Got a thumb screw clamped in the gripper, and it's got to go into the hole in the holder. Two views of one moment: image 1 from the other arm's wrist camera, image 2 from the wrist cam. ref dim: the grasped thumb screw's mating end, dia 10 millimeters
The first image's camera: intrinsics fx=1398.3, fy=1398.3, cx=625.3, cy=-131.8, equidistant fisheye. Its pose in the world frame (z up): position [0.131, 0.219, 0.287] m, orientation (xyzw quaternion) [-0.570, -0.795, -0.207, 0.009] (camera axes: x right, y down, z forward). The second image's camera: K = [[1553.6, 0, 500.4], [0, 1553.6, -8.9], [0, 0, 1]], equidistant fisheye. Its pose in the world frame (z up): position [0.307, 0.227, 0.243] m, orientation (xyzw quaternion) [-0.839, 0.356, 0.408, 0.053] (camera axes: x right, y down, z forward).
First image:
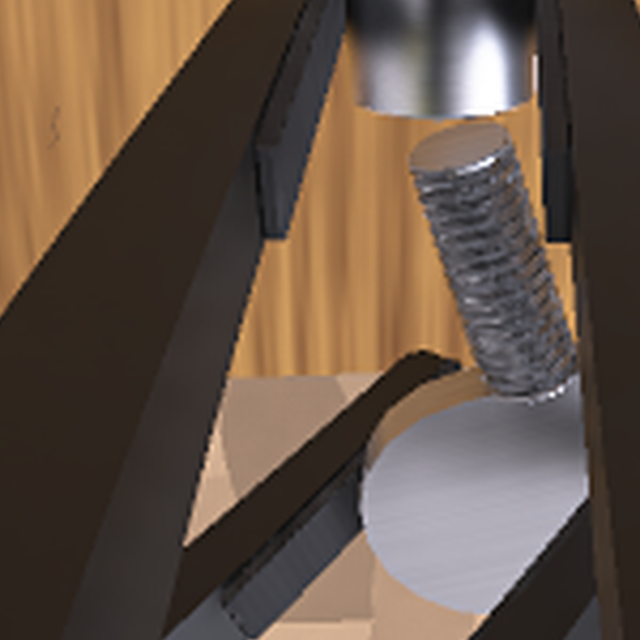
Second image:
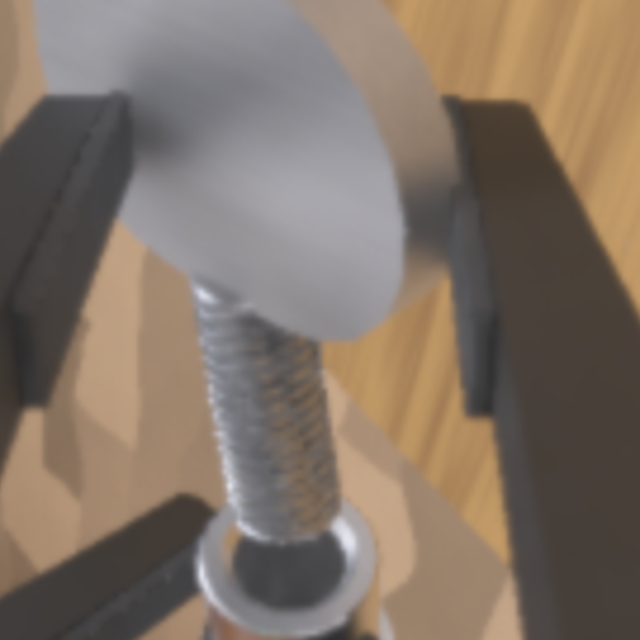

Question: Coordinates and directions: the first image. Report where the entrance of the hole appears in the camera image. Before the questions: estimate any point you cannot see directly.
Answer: [442, 95]
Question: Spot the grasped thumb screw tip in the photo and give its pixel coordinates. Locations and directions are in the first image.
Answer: [458, 145]
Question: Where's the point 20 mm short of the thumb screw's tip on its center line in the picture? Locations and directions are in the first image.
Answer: [515, 326]
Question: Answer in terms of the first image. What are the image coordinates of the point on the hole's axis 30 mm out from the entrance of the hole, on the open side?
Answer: [452, 400]
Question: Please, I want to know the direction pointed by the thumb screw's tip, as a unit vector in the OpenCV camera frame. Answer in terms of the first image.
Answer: [-0.23, -0.94, -0.26]
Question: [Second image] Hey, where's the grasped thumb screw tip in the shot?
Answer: [287, 508]
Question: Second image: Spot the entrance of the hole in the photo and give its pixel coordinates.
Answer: [288, 555]
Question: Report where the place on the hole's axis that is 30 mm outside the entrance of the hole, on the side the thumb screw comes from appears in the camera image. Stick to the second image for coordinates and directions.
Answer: [272, 358]
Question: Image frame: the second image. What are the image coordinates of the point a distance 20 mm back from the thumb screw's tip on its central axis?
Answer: [258, 329]
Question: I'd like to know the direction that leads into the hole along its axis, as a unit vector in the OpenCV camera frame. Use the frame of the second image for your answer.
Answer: [-0.06, 0.77, 0.64]
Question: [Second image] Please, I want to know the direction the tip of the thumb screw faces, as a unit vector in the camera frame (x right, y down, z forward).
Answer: [0.04, 0.91, 0.41]
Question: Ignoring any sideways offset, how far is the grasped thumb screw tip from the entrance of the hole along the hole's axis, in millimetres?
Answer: 5.0 mm
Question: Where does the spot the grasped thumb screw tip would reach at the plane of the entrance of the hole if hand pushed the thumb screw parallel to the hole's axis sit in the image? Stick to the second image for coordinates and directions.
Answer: [290, 536]
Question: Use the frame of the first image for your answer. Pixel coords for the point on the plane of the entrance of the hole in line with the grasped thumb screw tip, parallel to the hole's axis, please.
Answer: [457, 90]
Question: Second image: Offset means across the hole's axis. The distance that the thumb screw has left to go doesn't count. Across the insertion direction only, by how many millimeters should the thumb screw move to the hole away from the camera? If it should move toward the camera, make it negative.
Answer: -1.9 mm
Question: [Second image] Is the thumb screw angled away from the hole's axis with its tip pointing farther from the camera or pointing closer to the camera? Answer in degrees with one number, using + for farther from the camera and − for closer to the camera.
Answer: -16
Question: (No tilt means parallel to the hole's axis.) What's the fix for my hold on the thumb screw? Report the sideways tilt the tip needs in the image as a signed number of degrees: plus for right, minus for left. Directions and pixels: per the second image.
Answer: -3°
